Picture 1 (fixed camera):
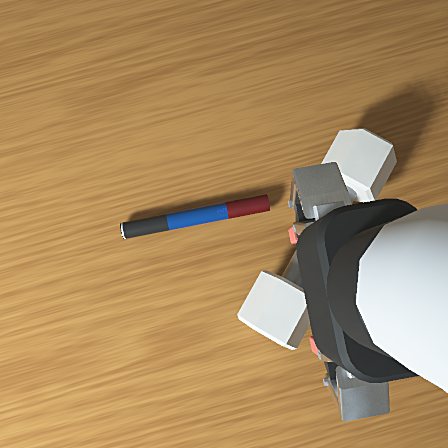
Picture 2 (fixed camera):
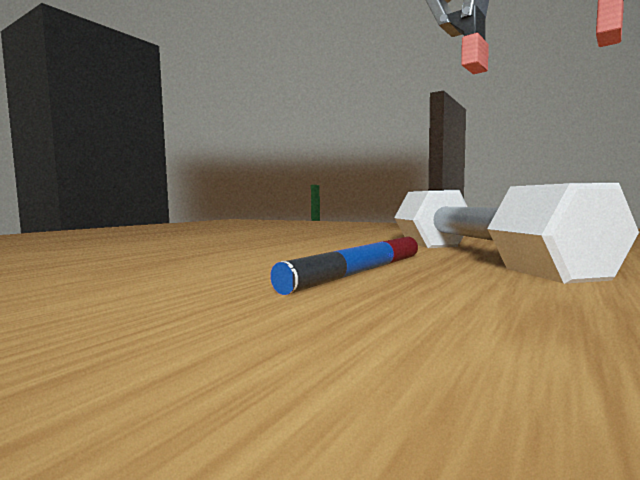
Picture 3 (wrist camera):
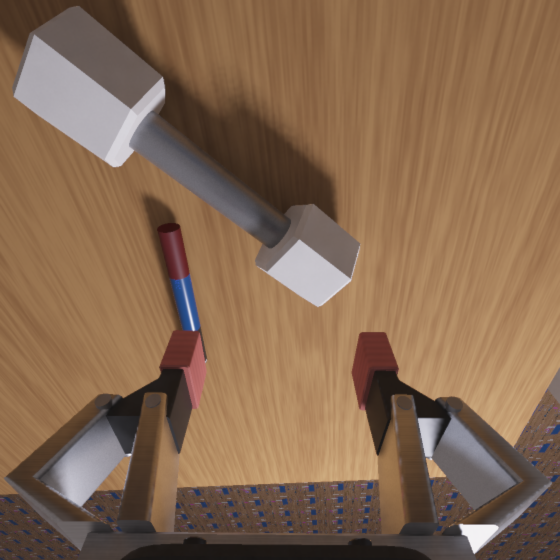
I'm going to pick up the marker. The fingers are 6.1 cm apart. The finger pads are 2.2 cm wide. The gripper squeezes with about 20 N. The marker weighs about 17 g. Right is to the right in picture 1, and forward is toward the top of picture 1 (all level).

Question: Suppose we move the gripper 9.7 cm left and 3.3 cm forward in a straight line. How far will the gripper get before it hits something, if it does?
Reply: All the way
